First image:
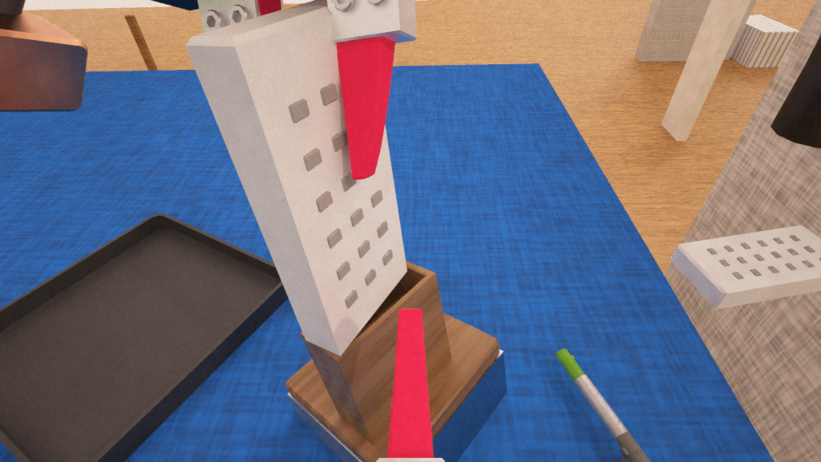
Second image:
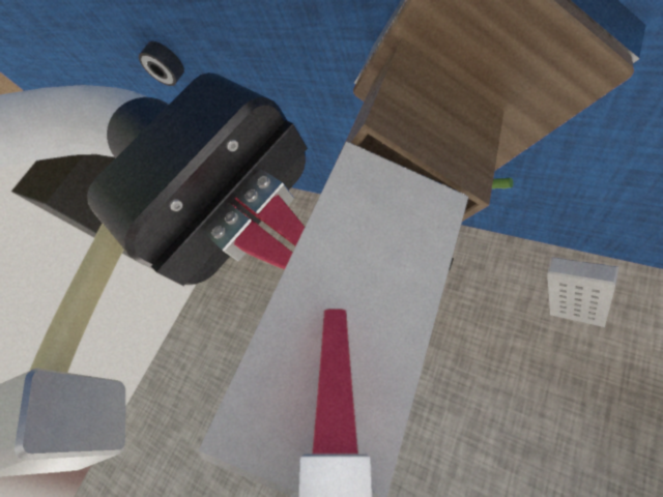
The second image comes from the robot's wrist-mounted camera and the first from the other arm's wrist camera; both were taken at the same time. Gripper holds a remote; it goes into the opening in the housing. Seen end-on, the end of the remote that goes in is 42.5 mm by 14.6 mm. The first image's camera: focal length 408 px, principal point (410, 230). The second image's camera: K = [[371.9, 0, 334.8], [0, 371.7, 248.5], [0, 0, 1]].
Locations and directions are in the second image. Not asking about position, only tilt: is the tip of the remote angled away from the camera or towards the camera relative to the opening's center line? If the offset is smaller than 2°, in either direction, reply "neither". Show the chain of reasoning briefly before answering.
If it were straight, the remote would be seen about 47° from end-on
It's seen about 52° from end-on
Its rear end leans 52 - 47 = 5° away from the camera, so its tip points towards the camera
Answer: Towards
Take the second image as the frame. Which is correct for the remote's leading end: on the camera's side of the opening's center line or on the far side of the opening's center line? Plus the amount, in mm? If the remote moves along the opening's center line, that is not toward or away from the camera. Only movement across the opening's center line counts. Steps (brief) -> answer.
The second image: tip at (400, 178), opening at (410, 183)
The first image: tip at (360, 305), opening at (371, 301)
Let g be the gap along the axis, d the offset away from the second image's camera, and s the offset to the right in the second image
s ≈ -3.5 mm
In the second image it looks -0.8 mm out along the axis: 0.74 g + 0.67 d + 0.01 s = -0.8
In the first image it looks -0.2 mm out along the axis: 0.76 g - 0.38 d + 0.53 s = -0.2
Solving: g = 1.0 mm, d = -2.3 mm
Answer: Camera's side, 2.3 mm
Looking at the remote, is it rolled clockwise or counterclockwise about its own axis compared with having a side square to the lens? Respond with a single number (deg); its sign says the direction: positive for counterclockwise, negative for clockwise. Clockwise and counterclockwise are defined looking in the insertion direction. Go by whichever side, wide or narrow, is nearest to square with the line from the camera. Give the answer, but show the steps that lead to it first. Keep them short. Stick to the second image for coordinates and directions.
Across its tip, its midline runs from (346, 154) to (454, 202)
Square to the camera, that would run from (345, 159) to (457, 198)
So it's rolled about 8° clockwise
Answer: -8
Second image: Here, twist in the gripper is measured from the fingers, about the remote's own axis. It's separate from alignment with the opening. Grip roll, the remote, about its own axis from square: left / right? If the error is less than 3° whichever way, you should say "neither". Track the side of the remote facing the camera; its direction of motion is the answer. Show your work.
Across its tip, its midline runs from (346, 154) to (454, 202)
Square in the fingers, that would run from (345, 162) to (459, 195)
So it's rolled about 13° right
Answer: Right
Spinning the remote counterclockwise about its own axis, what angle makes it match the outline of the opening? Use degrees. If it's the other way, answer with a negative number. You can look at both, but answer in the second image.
-12
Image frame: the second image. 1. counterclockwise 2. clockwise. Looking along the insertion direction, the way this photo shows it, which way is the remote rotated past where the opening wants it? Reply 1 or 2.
1
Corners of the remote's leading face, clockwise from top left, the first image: (377, 267), (402, 275), (340, 353), (312, 341)
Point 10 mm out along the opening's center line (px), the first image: (364, 281)
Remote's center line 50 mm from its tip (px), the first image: (329, 186)
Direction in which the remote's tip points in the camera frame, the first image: [0.11, 0.79, 0.60]
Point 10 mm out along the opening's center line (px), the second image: (403, 205)
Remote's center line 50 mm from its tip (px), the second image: (349, 314)
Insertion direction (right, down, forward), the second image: [0.32, -0.81, 0.49]
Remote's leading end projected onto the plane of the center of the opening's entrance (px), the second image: (401, 176)
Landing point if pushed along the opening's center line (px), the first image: (361, 307)
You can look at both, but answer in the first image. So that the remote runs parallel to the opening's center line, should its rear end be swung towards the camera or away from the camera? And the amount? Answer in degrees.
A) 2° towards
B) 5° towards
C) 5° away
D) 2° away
C
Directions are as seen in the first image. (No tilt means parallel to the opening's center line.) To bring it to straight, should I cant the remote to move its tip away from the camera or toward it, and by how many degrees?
Tip toward the camera, 5°
